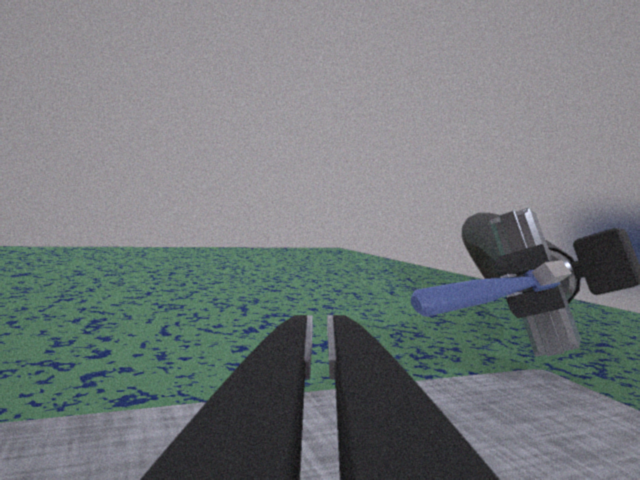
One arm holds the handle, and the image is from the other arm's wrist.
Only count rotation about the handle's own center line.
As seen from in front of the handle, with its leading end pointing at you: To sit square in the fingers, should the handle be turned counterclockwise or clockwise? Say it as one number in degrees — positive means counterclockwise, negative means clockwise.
-18

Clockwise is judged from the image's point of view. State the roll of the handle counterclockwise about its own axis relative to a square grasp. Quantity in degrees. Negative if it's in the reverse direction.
18
